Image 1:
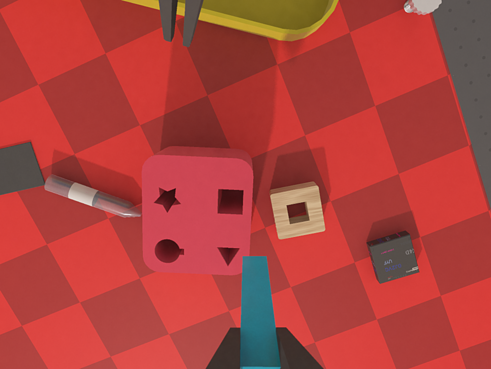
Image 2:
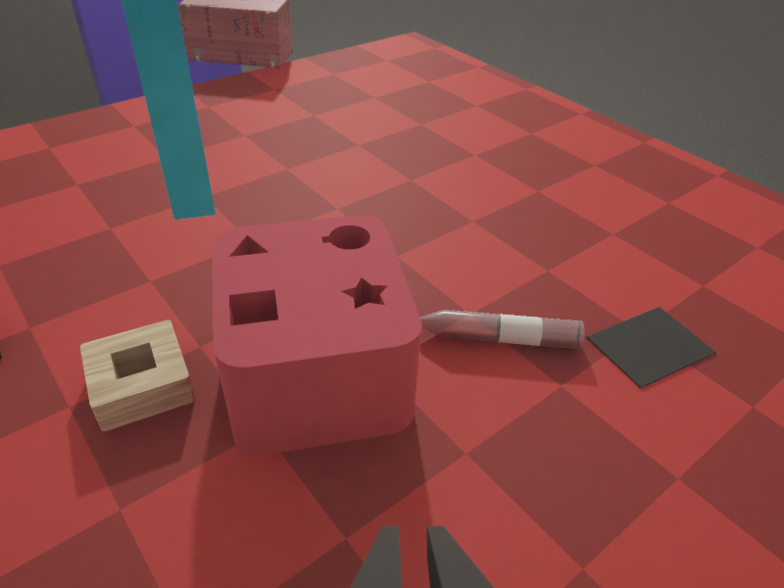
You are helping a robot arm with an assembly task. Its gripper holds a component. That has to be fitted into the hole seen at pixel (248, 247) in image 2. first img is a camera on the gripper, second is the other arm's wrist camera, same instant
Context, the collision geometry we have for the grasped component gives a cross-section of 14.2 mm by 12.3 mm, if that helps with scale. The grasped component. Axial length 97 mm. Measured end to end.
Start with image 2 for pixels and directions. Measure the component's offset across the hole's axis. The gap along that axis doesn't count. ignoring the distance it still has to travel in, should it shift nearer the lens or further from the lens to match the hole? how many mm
further from the lens, 2.8 mm
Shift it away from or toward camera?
Away
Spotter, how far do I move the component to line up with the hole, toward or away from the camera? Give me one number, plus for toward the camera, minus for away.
-2.8 mm
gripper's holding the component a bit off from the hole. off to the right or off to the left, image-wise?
to the left
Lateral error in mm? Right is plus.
-16.6 mm
